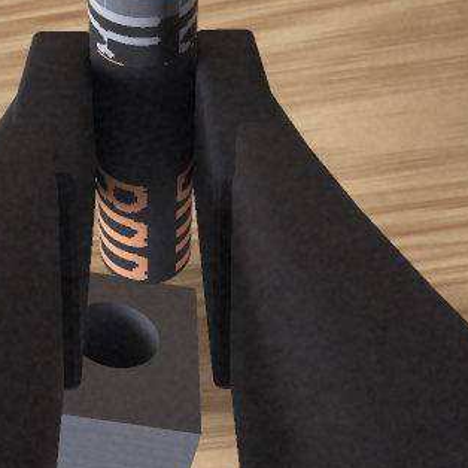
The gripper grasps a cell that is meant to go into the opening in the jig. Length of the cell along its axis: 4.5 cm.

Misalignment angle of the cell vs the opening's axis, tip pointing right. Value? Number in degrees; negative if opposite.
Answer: 10

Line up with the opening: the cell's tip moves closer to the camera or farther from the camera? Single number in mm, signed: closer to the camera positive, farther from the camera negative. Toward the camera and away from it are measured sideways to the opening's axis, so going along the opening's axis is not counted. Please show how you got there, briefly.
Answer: Tip at (145, 250), opening at (114, 334)
Gap along the axis ≈ 19.4 mm
Pushed straight in, it lands at (114, 368)
Its miss has a component of 32.9 px closer to the camera
Scale that way ≈ 5.62 px/mm
Offset = 32.9 / 5.62 = 5.9 mm
Final answer: -5.9

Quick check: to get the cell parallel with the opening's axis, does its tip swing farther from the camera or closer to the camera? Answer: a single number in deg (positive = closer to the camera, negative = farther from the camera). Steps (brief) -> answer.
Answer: If it were straight, the cell would be seen about 51° from end-on
It's seen about 38° from end-on
Its tail end leans 51 - 38 = 13° closer to the camera, so its tip points farther from the camera
Final answer: 13
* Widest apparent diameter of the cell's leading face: 87 px
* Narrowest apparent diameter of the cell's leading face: 69 px
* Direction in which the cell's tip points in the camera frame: [0.01, 0.69, 0.72]
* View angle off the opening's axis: 47 degrees
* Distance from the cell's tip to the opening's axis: 6.0 mm
